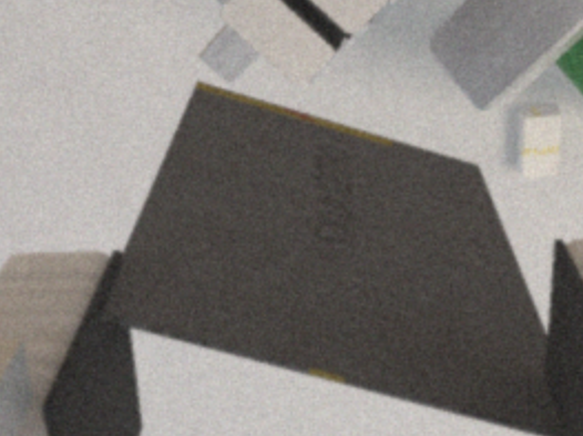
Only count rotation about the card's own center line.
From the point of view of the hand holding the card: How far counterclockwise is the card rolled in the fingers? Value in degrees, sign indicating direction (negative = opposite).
-19
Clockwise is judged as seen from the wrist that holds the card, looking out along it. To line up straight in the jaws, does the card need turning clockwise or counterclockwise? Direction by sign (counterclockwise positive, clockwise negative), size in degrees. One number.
19
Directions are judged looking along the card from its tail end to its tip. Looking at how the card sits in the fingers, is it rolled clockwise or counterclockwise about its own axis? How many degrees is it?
clockwise, 19 deg
